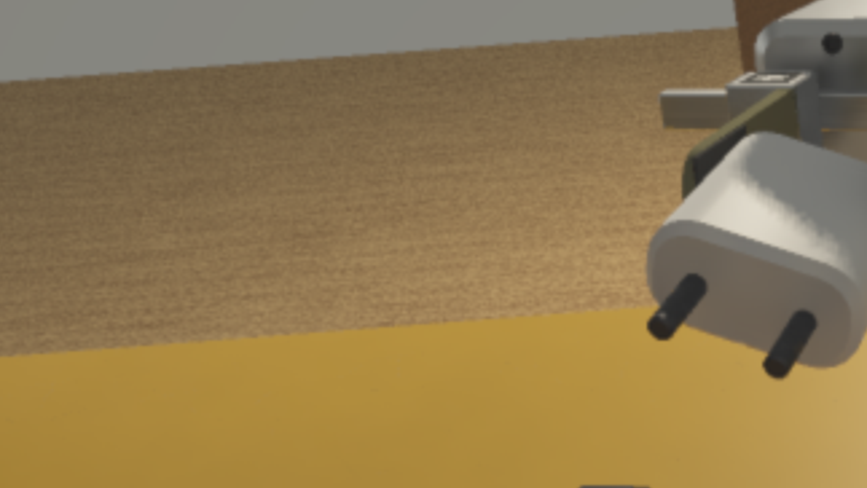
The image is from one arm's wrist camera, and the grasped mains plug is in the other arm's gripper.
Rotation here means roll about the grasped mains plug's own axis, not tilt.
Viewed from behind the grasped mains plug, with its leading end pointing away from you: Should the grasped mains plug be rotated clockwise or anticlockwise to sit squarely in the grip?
Clockwise
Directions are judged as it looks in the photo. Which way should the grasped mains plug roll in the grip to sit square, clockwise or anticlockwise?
Anticlockwise
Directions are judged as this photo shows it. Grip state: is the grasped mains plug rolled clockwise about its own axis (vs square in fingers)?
Yes
